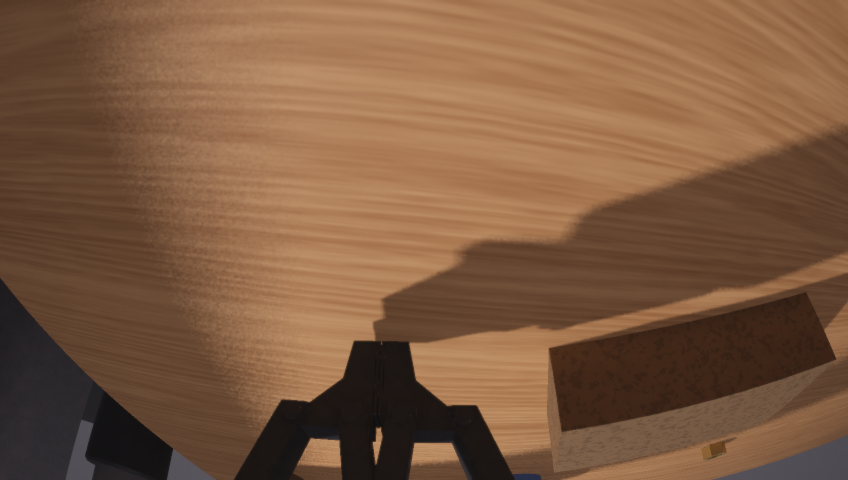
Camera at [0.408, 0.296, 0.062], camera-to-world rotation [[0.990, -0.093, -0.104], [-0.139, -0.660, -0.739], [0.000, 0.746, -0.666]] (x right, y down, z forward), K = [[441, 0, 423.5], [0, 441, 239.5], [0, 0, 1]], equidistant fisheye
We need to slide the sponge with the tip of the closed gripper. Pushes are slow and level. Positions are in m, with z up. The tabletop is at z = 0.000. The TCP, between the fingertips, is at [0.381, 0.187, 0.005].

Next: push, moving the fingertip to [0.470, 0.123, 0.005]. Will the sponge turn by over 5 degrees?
Yes

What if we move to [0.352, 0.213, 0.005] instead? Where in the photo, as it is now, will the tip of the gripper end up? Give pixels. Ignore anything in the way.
[251, 306]

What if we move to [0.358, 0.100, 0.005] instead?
[375, 437]

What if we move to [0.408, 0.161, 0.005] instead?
[479, 380]

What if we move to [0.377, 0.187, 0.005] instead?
[367, 351]
